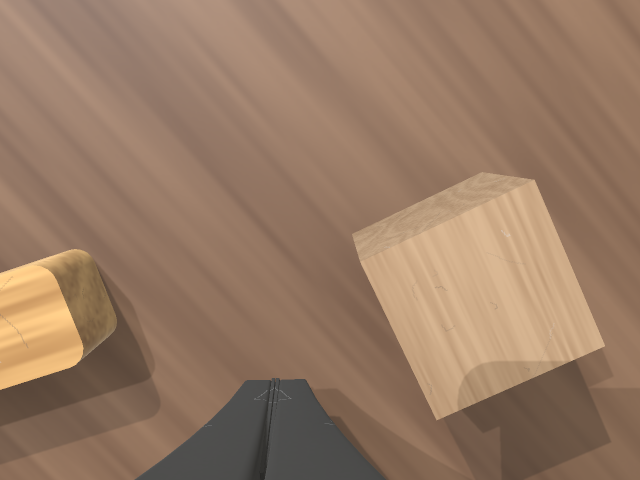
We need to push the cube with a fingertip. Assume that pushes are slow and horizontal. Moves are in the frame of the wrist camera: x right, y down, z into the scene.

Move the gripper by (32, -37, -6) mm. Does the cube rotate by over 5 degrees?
Yes

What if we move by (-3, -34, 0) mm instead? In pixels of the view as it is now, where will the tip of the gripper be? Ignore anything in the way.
(263, 247)
